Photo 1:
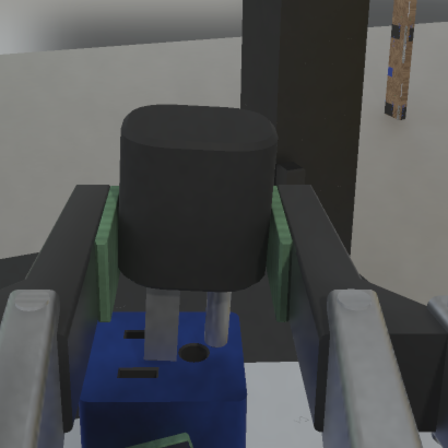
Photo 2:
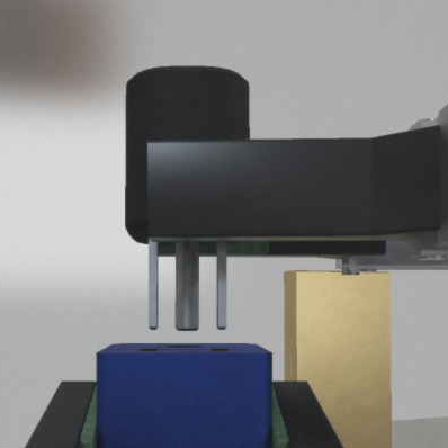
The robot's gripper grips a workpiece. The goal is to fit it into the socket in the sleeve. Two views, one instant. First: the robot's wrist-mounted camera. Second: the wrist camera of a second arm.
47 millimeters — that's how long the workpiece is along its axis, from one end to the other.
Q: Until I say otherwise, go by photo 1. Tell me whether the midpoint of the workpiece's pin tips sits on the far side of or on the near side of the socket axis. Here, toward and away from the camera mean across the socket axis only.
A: near side
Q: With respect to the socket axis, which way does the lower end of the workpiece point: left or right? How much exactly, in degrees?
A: left, 3°
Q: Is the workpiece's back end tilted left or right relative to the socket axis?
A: right
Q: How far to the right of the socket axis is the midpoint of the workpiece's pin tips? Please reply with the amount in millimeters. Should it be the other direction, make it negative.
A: +4
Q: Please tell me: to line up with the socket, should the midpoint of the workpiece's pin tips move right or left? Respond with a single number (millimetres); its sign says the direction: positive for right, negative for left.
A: -4
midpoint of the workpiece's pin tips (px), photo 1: [186, 340]
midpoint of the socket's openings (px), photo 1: [165, 352]
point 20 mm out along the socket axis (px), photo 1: [164, 265]
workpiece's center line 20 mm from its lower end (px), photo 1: [192, 253]
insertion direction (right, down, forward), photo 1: [0.00, 0.95, 0.30]
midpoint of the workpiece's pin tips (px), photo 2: [187, 330]
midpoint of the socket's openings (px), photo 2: [184, 347]
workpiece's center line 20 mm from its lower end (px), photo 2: [187, 227]
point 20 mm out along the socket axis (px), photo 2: [184, 240]
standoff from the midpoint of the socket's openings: 3 mm
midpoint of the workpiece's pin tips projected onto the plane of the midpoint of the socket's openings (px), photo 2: [187, 346]
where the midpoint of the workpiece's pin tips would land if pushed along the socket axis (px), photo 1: [186, 354]
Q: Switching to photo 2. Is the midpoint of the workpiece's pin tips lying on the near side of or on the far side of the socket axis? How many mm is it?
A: far side, 4 mm
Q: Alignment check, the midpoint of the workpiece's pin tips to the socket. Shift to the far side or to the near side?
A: near side
